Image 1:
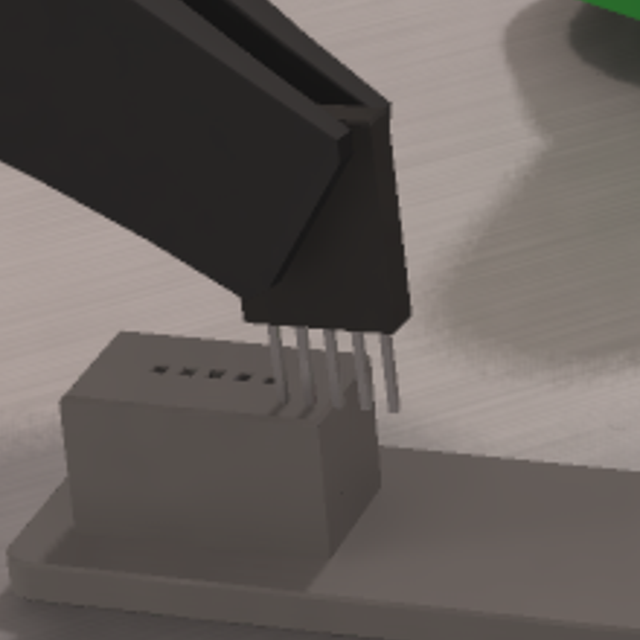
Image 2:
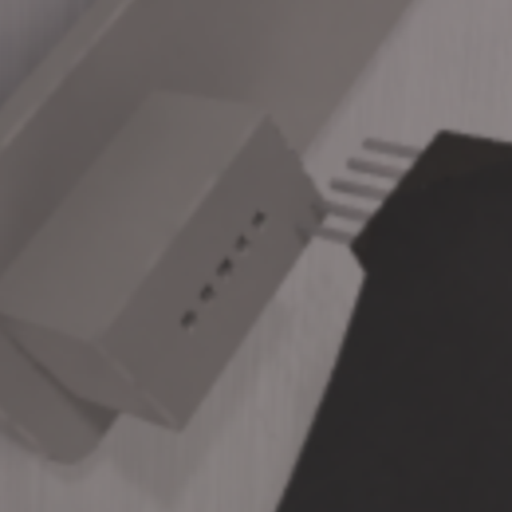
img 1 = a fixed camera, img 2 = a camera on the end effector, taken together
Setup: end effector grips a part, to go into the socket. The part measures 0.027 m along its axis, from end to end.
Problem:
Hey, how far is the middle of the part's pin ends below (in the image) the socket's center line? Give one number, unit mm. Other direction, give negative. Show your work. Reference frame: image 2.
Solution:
Tip at (332, 183), socket at (226, 269)
Gap along the axis ≈ 0.4 mm
Pushed straight in, it lands at (329, 183)
Its miss has a component of 106.8 px toward the top of the picture
Scale that way ≈ 12.05 px/mm
Offset = 106.8 / 12.05 = 8.9 mm
Final answer: -8.9
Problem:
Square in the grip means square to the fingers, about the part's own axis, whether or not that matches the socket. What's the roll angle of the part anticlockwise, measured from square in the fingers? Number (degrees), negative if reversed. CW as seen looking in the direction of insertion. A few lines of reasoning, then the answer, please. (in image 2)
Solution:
Across its tip, its midline runs from (295, 229) to (368, 140)
Square in the fingers, that would run from (295, 229) to (368, 140)
So it's rolled about 0°
Final answer: 0
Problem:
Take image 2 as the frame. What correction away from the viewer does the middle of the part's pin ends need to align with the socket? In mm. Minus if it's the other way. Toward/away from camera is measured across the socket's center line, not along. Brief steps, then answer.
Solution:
Image 2: tip at (332, 183), socket at (226, 269)
Image 1: tip at (339, 406), socket at (215, 374)
Let g be the gap along the axis, d the offset away from image 2's camera, and s the offset downward in image 2
s ≈ -8.9 mm
In image 2 it looks 6.7 mm out along the axis: 0.73 g + 0.69 d + 0.04 s = 6.7
In image 1 it looks -3.7 mm out along the axis: 0.89 g - 0.45 d - 0.05 s = -3.7
Solving: g = 0.3 mm, d = 9.9 mm
Final answer: -9.9
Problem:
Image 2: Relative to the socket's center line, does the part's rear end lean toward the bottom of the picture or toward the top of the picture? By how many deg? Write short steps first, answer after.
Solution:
Tip at (332, 183)
10 mm back along its center line: (421, 204)
If it were straight, that would be at (425, 202)
The difference has a component of 3.4 px toward the bottom of the picture
At about 12.15 px/mm, that's 3.4 / 12.15 = 0.3 mm
Its rear end leans asin(0.3 / 10) = 2° that way, so its tip points toward the top of the picture
Final answer: 2° down
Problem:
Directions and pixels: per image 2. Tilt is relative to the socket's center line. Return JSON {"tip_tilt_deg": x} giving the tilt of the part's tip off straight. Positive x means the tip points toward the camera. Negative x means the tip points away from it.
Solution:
{"tip_tilt_deg": -3}
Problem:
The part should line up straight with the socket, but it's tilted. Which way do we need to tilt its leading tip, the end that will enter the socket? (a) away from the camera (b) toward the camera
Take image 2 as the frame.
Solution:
b
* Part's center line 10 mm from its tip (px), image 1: (325, 297)
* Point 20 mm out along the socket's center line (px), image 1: (193, 160)
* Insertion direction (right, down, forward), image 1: [0.02, 0.88, 0.47]
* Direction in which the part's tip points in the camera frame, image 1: [0.06, 0.90, 0.44]
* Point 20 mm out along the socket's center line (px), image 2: (427, 321)
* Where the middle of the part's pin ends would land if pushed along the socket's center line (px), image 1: (339, 410)
